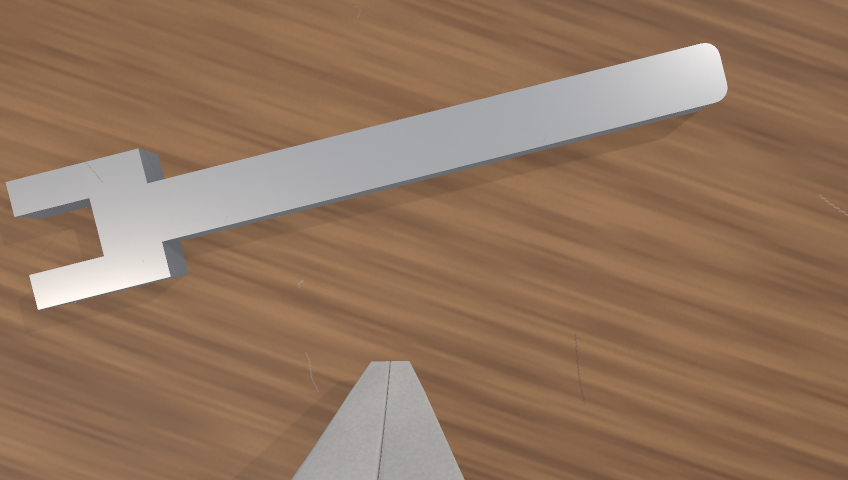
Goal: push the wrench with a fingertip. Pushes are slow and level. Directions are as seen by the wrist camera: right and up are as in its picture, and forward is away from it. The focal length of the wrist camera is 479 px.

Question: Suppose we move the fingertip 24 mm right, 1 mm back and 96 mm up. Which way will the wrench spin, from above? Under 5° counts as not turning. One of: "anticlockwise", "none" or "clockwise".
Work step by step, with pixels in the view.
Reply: The push goes from (391, 381) to (479, 27).
In the view, it goes mostly up.
The center of mass is at (340, 169).
The push's line passes right of the center of mass.
Pushing up, right of the center of mass, turns it counterclockwise.
Answer: anticlockwise

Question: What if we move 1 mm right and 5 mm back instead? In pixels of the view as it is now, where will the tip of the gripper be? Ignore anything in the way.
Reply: (394, 387)

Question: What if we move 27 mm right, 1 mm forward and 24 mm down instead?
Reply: (492, 467)
